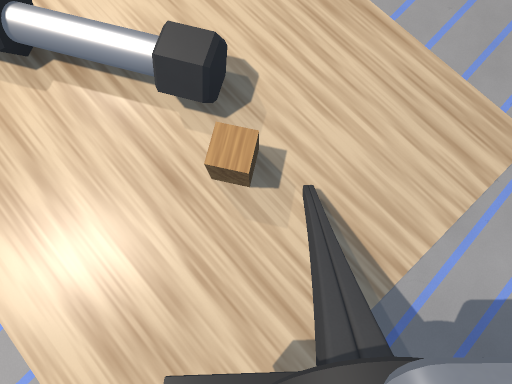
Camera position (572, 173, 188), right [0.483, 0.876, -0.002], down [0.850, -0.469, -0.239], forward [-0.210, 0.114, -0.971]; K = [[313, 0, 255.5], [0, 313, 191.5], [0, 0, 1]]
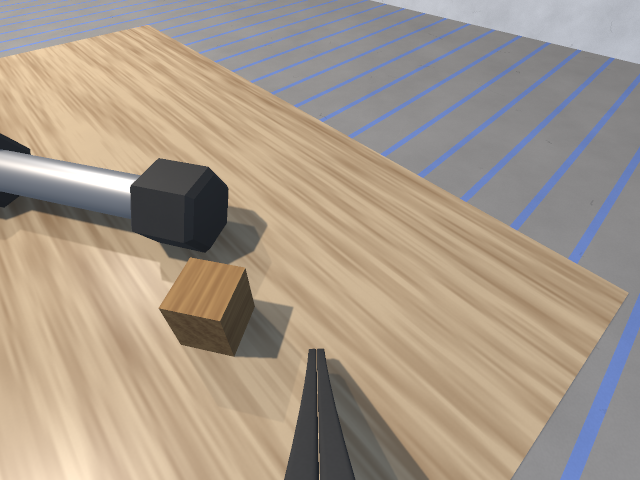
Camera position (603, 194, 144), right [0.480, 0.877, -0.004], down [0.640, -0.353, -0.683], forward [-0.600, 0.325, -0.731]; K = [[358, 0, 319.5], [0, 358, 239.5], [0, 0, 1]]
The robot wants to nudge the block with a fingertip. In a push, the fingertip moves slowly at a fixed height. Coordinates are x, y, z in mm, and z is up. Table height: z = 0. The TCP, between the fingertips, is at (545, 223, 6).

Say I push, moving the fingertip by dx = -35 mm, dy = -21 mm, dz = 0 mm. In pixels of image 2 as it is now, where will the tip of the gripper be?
(236, 311)

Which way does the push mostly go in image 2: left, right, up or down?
left

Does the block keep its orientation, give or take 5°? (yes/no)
no

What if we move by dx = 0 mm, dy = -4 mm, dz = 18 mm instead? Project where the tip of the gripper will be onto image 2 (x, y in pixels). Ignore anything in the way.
(306, 337)

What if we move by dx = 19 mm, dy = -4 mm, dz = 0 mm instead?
(332, 402)
